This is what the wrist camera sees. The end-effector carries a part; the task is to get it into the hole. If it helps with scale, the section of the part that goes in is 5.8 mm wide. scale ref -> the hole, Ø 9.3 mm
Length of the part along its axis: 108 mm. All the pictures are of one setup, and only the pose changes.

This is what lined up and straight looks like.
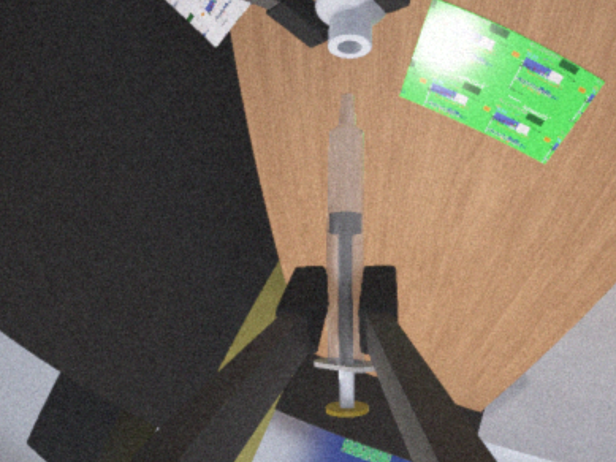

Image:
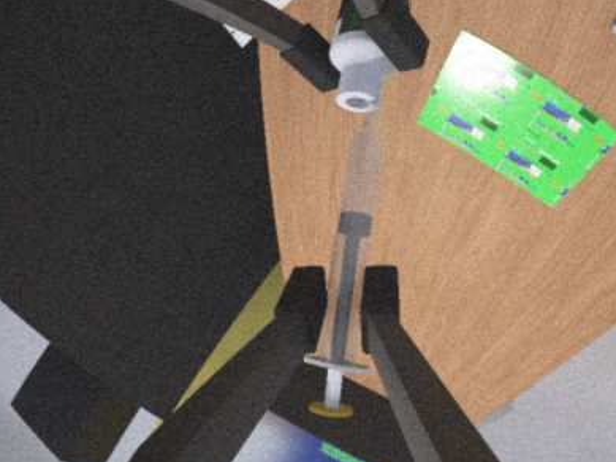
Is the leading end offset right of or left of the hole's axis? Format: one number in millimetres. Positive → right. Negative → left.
6.0

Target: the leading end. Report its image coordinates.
(374, 102)

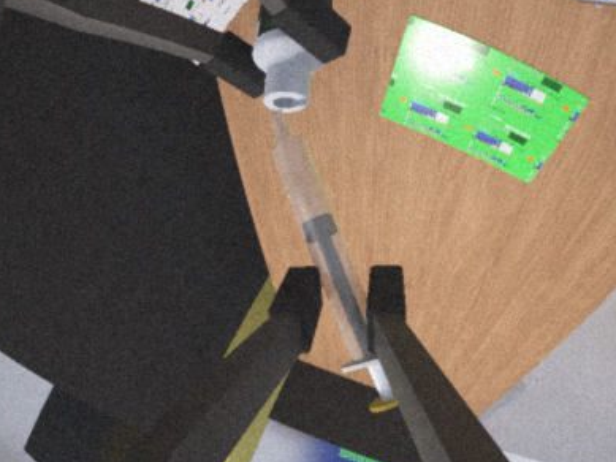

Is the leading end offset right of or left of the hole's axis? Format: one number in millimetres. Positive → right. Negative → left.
-3.4

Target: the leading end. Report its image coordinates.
(275, 111)

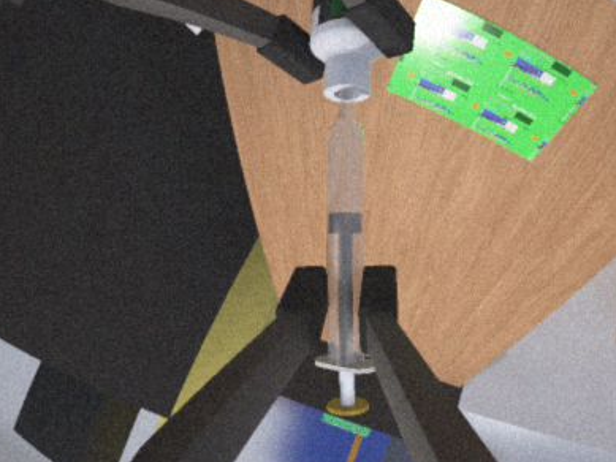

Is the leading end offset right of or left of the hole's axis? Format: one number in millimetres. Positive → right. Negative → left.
0.0

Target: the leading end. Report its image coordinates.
(347, 89)

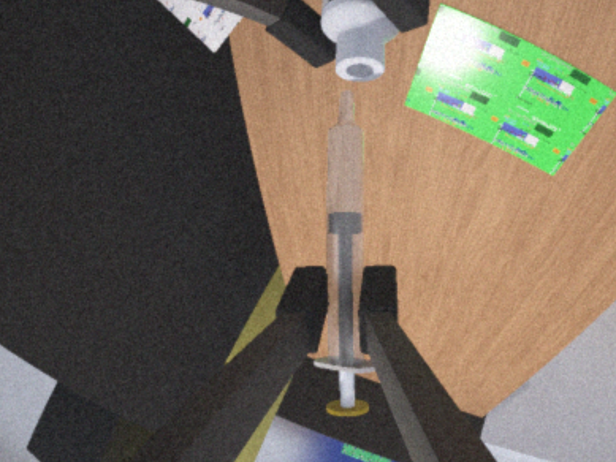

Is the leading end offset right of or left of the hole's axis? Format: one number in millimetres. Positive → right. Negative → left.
-4.0

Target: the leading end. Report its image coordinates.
(347, 93)

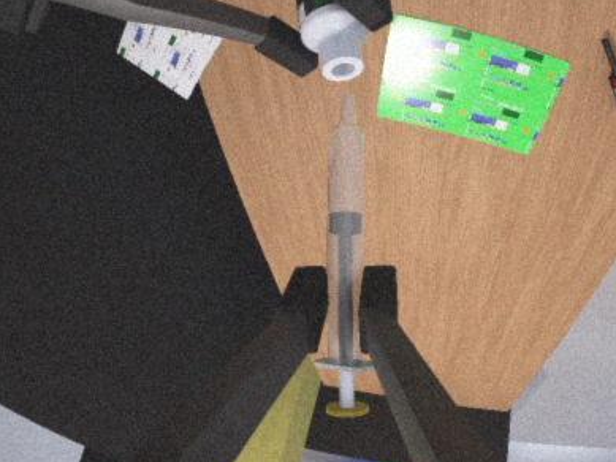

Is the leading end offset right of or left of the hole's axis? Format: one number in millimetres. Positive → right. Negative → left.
-0.1

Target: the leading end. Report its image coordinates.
(347, 96)

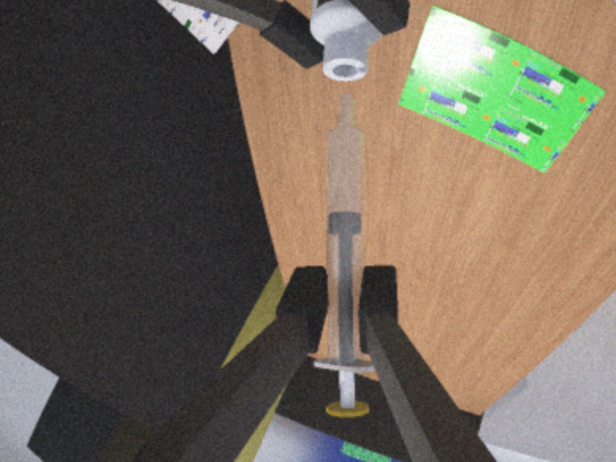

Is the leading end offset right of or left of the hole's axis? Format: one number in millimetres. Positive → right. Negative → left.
0.8

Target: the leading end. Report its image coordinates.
(346, 96)

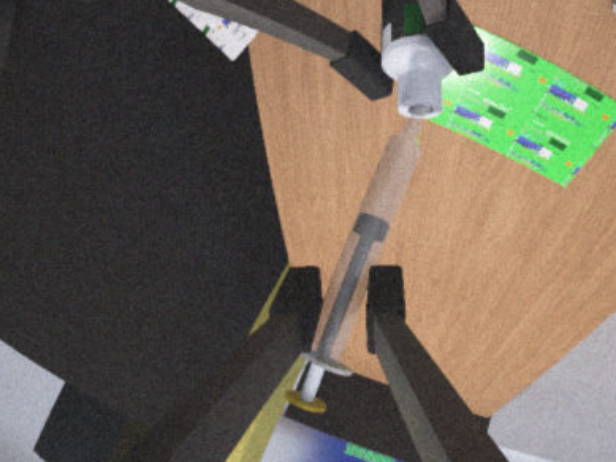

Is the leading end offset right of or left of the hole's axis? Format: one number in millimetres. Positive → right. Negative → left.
-0.2

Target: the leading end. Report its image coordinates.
(420, 110)
